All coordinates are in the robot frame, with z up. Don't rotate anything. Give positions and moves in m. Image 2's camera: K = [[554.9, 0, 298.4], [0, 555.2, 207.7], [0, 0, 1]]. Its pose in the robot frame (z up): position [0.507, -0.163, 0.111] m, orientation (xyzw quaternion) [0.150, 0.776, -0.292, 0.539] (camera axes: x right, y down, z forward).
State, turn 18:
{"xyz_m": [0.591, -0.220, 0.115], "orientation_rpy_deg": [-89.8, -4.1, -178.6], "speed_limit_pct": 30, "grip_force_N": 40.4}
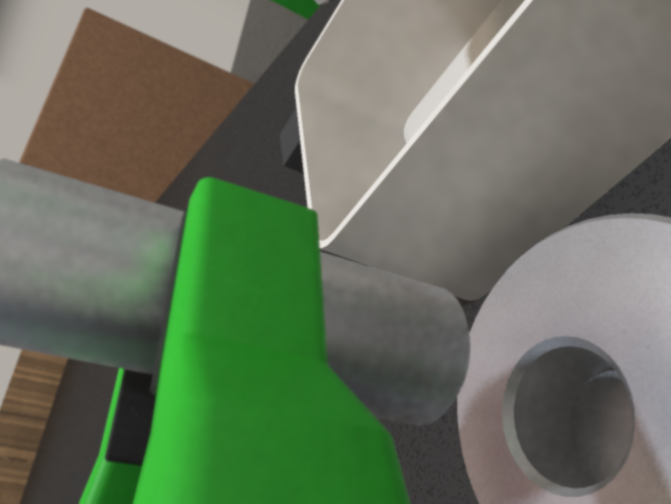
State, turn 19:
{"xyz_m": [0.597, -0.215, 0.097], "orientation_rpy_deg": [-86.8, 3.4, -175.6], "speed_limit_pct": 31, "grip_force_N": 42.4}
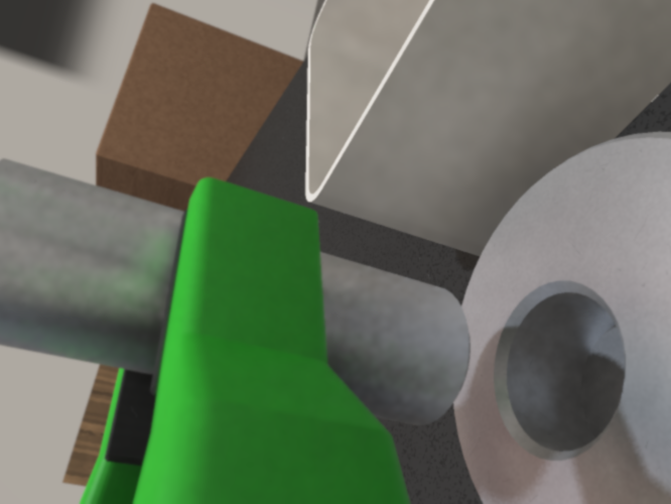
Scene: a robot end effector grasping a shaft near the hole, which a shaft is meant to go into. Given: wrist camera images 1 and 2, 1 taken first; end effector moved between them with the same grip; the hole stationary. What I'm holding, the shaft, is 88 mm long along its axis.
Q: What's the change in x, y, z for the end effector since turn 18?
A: [0.006, 0.005, -0.018]
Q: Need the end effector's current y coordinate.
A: -0.215 m
